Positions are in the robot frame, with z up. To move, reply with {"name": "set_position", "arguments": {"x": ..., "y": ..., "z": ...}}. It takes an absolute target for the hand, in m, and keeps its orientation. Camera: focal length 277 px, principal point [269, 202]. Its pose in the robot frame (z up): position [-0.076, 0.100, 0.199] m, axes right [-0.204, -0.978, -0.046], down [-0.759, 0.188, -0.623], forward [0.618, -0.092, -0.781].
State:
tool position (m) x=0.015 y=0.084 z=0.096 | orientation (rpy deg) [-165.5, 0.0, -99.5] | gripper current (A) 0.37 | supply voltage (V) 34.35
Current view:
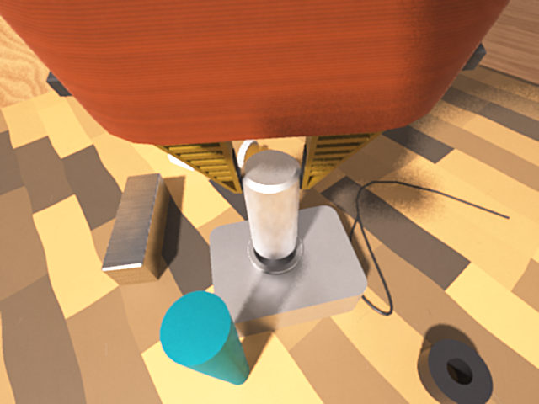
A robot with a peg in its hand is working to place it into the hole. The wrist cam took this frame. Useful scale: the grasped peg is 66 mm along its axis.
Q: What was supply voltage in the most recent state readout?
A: 34.35 V
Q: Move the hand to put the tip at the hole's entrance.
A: {"name": "set_position", "arguments": {"x": 0.015, "y": 0.084, "z": 0.088}}
